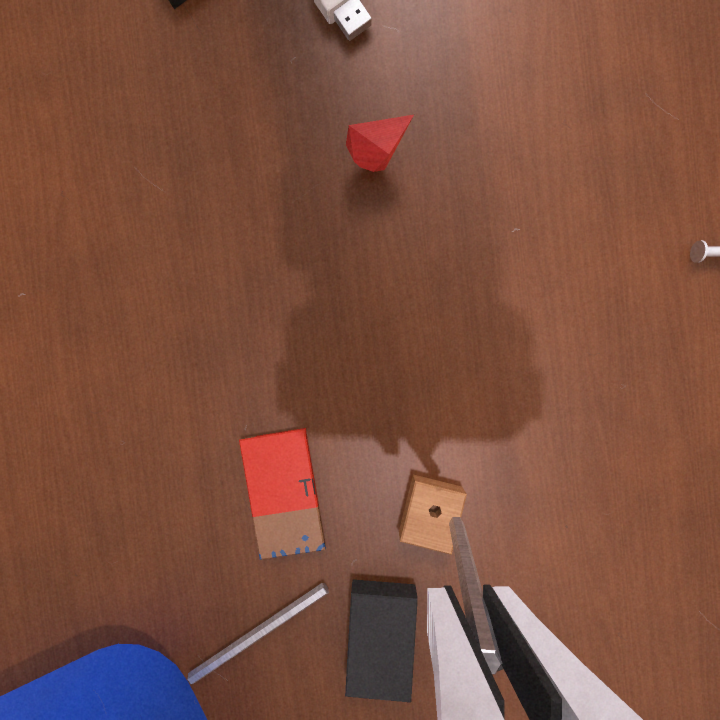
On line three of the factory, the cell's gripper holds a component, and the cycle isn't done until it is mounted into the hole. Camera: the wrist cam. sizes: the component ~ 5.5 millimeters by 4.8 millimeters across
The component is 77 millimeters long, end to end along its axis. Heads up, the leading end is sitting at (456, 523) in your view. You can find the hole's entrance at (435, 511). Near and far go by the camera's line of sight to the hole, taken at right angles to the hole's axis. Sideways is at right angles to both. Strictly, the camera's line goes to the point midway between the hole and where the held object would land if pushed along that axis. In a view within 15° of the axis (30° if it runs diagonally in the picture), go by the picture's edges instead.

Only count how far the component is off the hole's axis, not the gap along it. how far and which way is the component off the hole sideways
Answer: 5.9 mm right
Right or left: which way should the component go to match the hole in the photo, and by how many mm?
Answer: Left, 5.9 mm
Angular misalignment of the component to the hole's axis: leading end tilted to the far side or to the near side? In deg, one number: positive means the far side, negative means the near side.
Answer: 3
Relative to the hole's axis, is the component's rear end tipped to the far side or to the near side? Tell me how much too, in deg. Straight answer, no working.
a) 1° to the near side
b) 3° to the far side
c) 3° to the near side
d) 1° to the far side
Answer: c
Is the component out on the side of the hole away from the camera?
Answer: No
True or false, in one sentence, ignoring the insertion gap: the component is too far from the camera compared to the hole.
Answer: False, it is not too far from the camera.
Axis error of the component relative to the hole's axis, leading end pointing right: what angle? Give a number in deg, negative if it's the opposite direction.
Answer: 5
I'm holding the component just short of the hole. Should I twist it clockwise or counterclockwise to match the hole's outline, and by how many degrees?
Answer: Clockwise, 13 degrees.
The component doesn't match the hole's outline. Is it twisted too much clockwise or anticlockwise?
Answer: anticlockwise
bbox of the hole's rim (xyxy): [428, 505, 441, 517]
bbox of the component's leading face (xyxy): [449, 516, 463, 529]
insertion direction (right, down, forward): [0.05, -0.03, 1.00]
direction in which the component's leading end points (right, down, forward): [0.14, -0.01, 0.99]
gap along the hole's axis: 26.2 mm
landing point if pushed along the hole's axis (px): (445, 499)
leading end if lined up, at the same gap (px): (444, 537)
